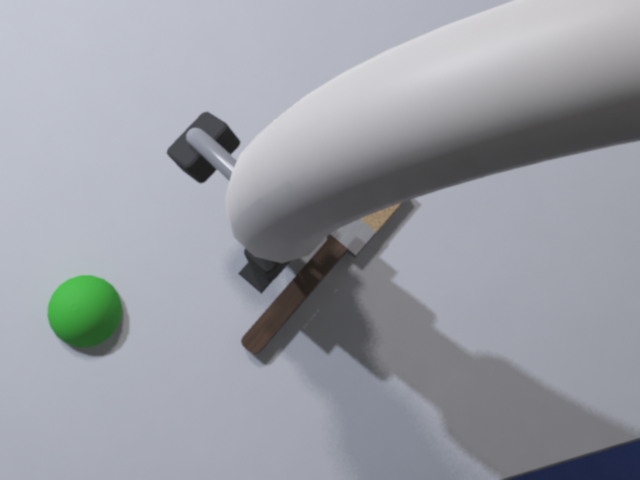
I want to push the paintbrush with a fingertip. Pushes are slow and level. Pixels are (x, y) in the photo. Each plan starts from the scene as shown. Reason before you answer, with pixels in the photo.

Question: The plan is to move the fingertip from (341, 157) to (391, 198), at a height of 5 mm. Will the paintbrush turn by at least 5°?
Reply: Center of mass: (333, 250)
Looking along the push, its line passes 67 mm left of the center of mass.
Pushing on the left turns it clockwise.
Answer: Yes.

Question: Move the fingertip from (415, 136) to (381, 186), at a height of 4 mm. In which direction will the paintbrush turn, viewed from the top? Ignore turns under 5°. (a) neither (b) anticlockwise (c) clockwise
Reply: Center of mass: (333, 250)
Looking along the push, its line passes 3 mm left of the center of mass.
That leaves almost no lever to turn it.
Answer: a

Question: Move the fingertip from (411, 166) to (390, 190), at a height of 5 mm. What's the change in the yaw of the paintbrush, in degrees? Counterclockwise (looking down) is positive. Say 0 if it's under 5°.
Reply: Center of mass: (333, 250)
Looking along the push, its line passes 3 mm left of the center of mass.
That leaves almost no lever to turn it.
Answer: 0
